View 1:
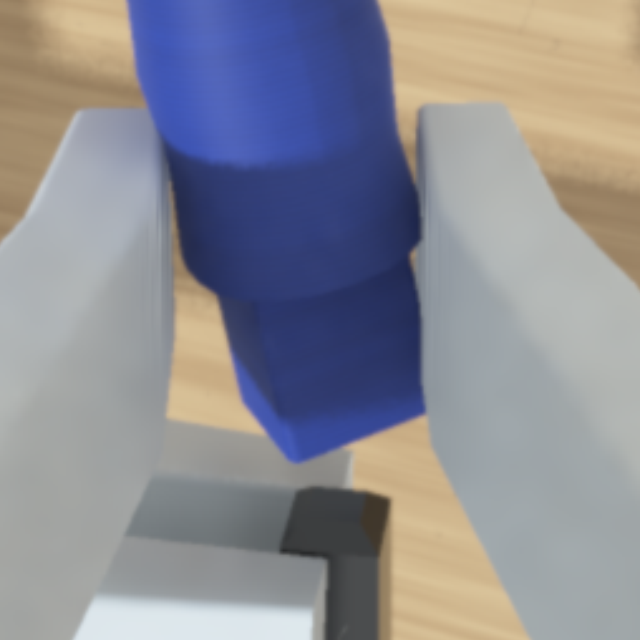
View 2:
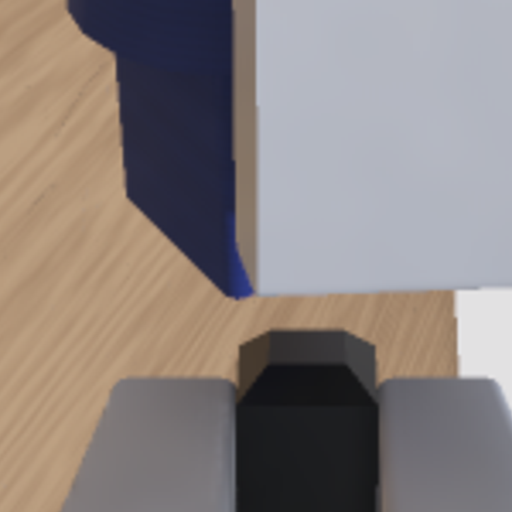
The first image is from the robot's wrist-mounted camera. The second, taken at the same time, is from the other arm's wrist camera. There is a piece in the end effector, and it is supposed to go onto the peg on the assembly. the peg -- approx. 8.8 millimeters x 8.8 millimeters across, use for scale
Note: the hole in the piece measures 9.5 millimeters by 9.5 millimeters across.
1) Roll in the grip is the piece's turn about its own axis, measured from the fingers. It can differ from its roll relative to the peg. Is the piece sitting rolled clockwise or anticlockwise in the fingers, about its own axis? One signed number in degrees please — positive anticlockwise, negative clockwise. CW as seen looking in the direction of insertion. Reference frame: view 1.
20.0
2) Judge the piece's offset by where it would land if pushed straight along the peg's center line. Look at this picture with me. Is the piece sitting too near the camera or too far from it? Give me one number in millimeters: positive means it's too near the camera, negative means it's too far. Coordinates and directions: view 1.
-1.9 mm
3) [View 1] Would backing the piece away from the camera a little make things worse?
Yes
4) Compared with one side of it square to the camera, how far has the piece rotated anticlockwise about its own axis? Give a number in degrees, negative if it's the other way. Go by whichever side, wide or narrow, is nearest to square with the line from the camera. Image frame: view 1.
15.5
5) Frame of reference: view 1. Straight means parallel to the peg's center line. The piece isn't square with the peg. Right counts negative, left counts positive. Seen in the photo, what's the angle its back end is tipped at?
11.0°
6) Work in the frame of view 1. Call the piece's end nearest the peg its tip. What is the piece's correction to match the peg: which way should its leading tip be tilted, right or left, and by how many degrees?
Left, 11.0 degrees
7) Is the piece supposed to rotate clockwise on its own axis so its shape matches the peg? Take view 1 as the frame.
Yes
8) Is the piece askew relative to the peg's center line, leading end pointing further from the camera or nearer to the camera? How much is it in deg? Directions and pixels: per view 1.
Nearer, 3.3 degrees
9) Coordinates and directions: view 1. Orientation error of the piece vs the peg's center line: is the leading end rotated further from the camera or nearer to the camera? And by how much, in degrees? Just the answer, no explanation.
Nearer, 3.3 degrees
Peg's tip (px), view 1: (336, 504)
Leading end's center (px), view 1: (339, 404)
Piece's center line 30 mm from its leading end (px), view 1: (268, 88)
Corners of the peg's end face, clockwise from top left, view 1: (314, 486), (367, 490), (359, 522), (305, 518)
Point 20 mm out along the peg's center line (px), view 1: (335, 304)
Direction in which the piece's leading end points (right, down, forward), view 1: [0.20, 0.94, 0.29]
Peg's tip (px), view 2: (307, 346)
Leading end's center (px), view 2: (276, 213)
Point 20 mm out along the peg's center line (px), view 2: (307, 41)
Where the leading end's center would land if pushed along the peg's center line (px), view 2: (276, 345)
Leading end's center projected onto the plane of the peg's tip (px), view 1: (340, 491)
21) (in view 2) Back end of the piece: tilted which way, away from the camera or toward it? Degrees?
Toward the camera, 11.4°
